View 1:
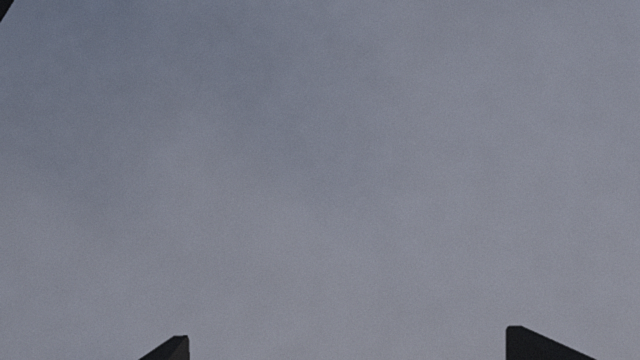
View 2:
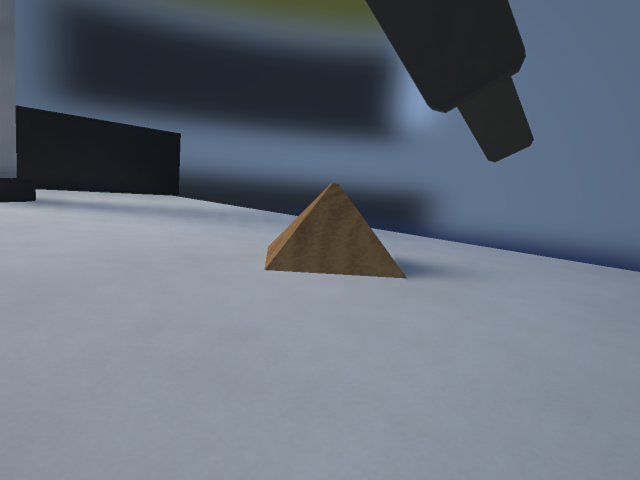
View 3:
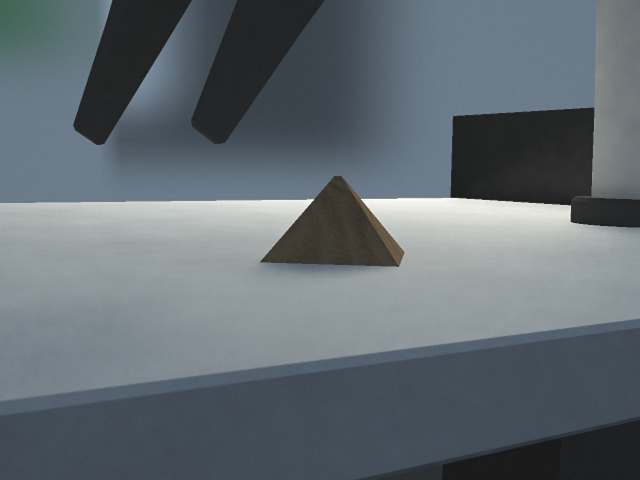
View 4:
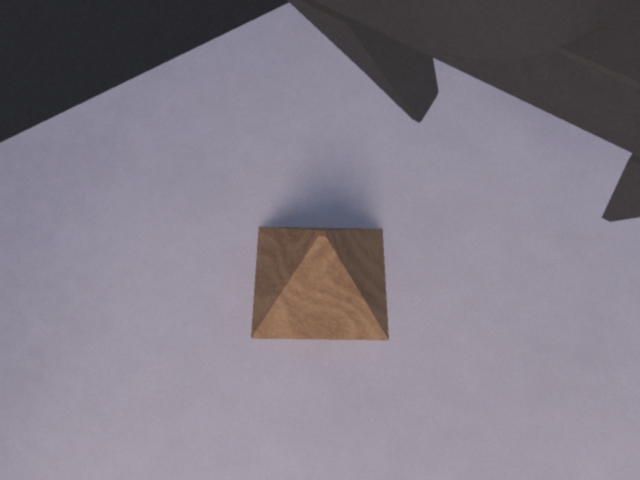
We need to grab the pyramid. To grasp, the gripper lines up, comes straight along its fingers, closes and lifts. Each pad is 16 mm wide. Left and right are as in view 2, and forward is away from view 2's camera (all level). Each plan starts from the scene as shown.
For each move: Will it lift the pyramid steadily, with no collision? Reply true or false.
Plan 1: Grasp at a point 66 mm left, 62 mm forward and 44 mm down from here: false
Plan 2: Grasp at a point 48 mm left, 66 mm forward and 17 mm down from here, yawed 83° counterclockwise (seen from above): false
